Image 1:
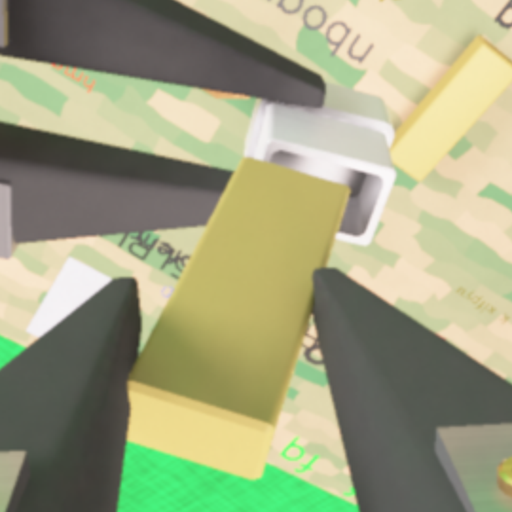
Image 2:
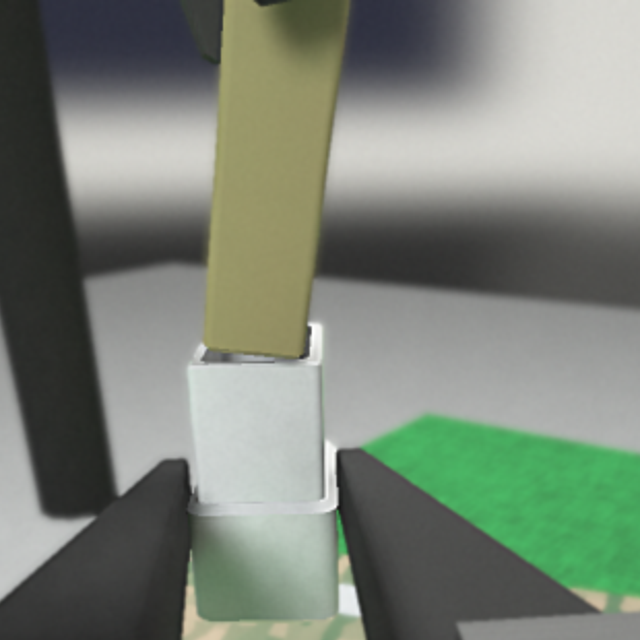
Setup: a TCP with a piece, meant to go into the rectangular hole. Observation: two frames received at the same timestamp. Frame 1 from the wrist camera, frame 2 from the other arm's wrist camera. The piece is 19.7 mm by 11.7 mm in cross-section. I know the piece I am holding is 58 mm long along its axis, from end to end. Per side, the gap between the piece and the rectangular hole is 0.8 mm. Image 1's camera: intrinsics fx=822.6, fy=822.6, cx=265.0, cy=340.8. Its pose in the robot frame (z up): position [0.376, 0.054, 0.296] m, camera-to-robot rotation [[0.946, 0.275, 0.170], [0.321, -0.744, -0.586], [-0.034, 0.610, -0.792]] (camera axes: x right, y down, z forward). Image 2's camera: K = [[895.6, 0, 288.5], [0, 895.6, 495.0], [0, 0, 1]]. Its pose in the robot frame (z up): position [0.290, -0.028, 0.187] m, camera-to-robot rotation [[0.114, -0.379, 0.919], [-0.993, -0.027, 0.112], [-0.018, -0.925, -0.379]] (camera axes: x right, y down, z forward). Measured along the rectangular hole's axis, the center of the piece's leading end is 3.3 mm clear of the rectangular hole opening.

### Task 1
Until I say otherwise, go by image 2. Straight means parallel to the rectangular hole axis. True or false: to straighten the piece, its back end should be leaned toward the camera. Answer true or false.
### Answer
false

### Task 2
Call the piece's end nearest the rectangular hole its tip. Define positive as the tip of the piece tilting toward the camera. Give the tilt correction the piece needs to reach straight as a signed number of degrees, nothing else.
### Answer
11.5

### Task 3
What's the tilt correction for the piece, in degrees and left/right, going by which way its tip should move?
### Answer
8.3° right

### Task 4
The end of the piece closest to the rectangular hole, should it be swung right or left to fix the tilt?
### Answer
It should be swung right.

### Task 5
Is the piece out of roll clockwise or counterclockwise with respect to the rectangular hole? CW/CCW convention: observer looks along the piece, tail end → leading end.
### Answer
Counterclockwise

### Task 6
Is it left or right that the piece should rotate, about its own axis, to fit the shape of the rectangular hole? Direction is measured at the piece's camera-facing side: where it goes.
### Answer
Left

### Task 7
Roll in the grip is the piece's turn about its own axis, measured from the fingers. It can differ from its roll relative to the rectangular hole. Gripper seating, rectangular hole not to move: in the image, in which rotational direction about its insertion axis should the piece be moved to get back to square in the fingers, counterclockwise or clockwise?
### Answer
Counterclockwise

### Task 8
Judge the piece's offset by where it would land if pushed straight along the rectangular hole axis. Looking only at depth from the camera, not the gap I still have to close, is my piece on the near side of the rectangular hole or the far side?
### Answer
It's on the near side.

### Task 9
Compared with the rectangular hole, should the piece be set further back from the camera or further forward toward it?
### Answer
Further back

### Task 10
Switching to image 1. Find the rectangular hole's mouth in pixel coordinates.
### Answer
(319, 194)

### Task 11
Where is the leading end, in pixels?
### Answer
(291, 195)

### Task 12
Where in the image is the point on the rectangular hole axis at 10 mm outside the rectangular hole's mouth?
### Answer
(321, 221)

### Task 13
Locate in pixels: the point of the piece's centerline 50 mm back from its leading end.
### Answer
(210, 393)

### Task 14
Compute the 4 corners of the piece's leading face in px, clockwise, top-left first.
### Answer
(247, 157), (346, 186), (333, 231), (238, 203)

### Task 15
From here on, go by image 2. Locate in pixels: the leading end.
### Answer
(254, 325)

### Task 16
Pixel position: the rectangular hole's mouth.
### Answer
(260, 342)

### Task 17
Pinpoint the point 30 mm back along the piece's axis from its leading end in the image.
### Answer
(280, 56)

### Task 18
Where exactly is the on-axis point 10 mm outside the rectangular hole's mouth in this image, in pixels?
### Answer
(255, 263)

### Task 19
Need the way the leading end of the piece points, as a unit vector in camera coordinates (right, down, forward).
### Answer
[-0.11, 0.83, 0.54]

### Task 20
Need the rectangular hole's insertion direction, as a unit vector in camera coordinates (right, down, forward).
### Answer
[0.04, 0.93, 0.37]

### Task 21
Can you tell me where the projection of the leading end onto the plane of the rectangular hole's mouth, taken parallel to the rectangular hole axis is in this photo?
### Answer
(256, 351)

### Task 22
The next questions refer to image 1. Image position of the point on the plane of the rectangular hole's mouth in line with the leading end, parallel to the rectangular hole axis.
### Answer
(291, 187)

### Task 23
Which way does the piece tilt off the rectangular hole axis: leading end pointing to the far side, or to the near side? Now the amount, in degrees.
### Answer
Near side, 5.6 degrees

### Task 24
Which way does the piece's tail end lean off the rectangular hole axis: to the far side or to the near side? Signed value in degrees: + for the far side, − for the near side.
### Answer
5.6
